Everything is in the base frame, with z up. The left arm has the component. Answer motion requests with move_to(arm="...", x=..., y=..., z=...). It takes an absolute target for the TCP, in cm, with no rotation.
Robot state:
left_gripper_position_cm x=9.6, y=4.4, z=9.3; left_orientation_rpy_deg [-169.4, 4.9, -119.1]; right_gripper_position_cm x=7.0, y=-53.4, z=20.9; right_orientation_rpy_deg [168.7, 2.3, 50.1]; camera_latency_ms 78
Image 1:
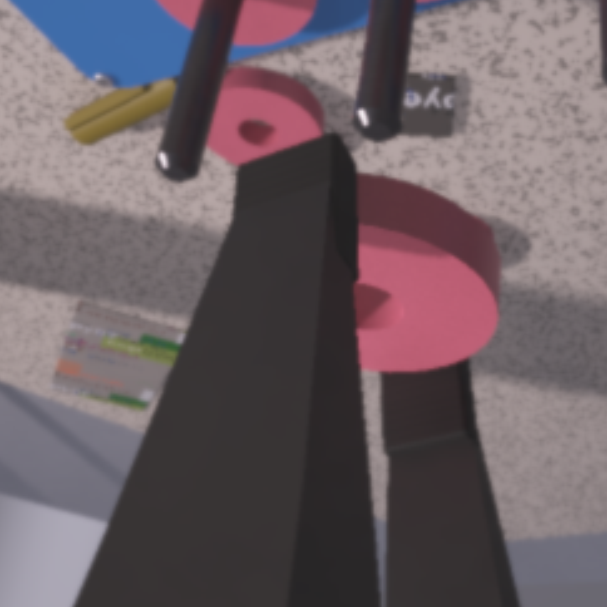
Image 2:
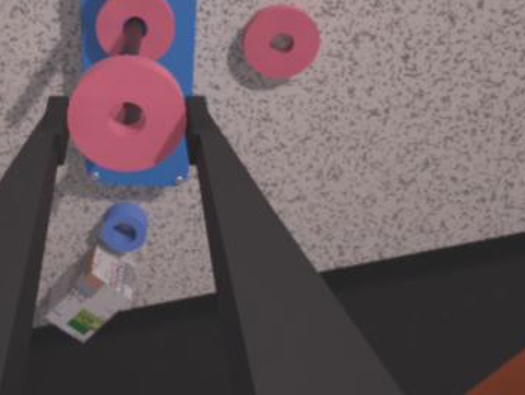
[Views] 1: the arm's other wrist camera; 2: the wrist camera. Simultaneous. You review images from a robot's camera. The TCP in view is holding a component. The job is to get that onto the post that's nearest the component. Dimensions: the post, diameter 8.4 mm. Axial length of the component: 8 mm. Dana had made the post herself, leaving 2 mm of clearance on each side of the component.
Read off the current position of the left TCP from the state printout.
x=9.6, y=4.4, z=9.3
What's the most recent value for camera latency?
78 ms
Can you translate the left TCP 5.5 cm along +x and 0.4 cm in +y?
move_to(arm="left", x=15.1, y=4.8, z=9.3)
